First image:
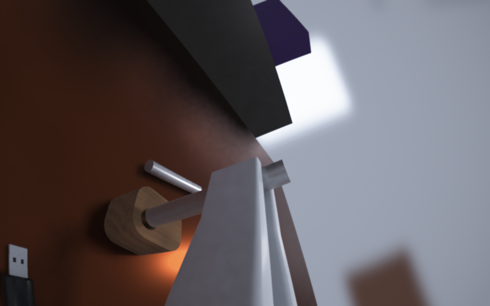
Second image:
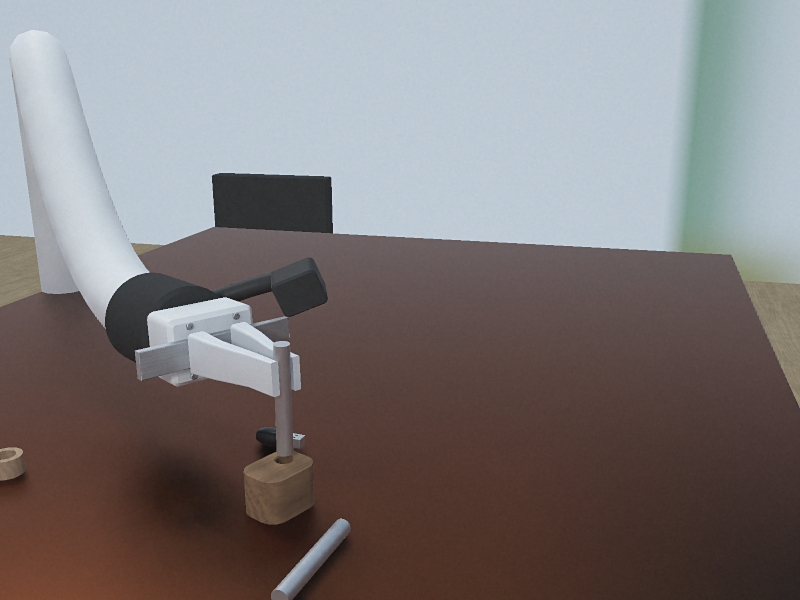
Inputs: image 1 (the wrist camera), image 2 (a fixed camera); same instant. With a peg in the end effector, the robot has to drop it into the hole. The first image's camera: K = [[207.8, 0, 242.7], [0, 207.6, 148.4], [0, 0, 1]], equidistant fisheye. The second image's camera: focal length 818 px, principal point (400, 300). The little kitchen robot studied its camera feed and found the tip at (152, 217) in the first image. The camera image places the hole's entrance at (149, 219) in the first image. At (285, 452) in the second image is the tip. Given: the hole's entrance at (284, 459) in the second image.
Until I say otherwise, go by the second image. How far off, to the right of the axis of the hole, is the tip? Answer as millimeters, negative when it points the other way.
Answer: 0.7
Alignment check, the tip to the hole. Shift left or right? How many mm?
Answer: Left, 0.7 mm
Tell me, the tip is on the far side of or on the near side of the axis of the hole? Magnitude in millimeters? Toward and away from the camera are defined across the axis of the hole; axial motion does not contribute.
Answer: Far side, 1.4 mm
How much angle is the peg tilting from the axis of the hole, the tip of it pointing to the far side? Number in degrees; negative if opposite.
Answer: 2
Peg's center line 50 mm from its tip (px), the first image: (240, 188)
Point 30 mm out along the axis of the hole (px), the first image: (194, 206)
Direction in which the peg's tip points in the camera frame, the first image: [-0.91, 0.37, 0.18]
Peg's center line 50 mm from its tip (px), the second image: (282, 376)
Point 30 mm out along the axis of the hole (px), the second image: (282, 413)
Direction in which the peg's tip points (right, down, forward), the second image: [-0.01, 0.95, 0.30]
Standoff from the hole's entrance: 3.8 mm
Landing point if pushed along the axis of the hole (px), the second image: (285, 458)
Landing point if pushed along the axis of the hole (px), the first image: (147, 219)
